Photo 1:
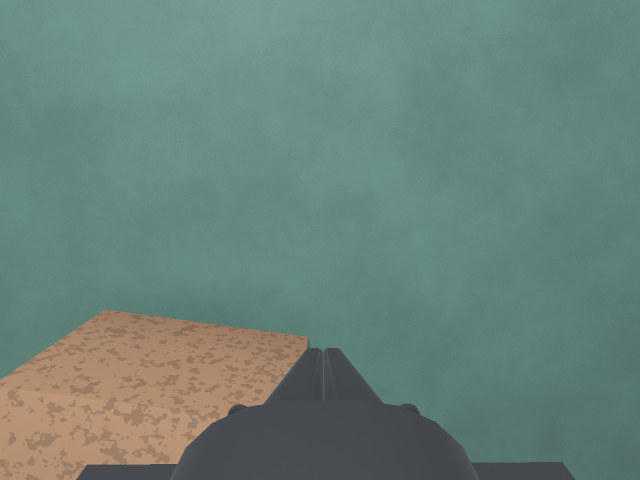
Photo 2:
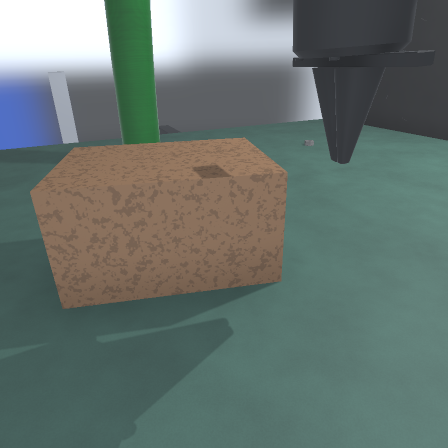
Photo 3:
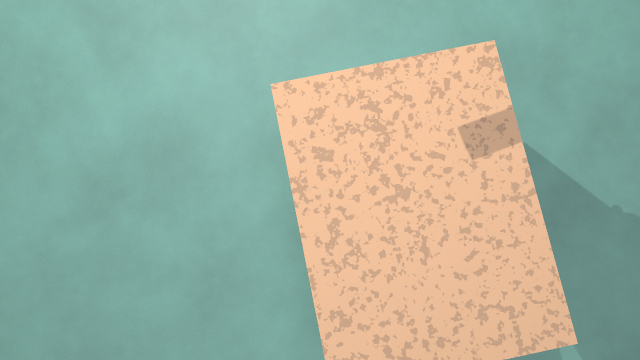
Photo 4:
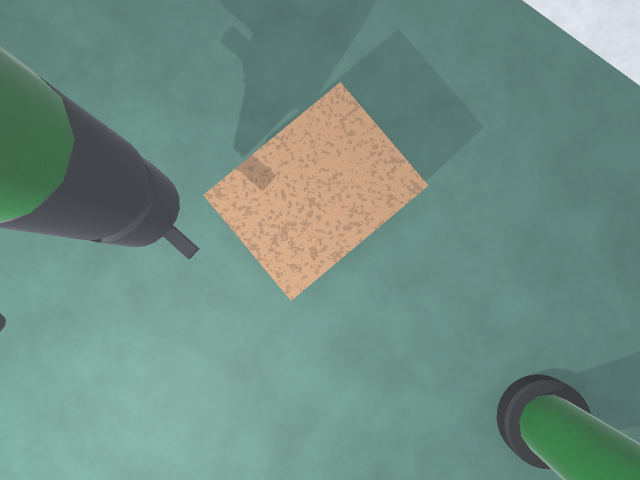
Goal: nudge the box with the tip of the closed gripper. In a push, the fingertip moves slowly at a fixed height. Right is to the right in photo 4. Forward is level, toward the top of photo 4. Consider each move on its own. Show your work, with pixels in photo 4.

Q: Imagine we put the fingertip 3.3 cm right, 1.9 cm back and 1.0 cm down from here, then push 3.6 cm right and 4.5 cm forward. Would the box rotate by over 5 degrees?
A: Center of mass: (316, 197)
Path: (210, 238) to (251, 186)
Looking along the push, its line passes 4.7 cm left of the center of mass.
Pushing on the left turns it clockwise.
Answer: Yes.

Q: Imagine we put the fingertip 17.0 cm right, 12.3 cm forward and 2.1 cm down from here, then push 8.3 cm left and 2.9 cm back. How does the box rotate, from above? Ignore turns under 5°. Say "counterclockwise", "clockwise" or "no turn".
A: Center of mass: (316, 197)
Path: (365, 84) to (275, 115)
Looking along the push, its line passes 8.0 cm right of the center of mass.
Pushing on the right turns it counterclockwise.
Answer: counterclockwise
